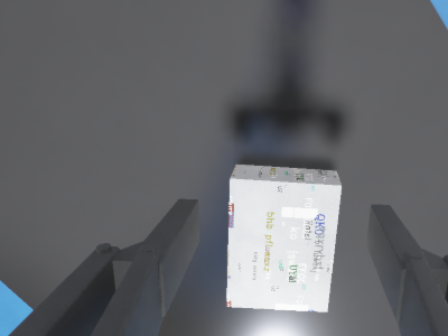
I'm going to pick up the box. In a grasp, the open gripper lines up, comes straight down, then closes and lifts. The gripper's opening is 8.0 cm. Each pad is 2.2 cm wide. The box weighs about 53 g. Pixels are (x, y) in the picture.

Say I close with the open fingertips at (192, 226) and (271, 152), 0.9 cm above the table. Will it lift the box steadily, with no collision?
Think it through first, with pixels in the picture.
Way in: clear.
The fingers overlap it by 2.2 cm from their tips.
They meet a corner or a slope.
That's too steep for friction to hold.
Answer: No
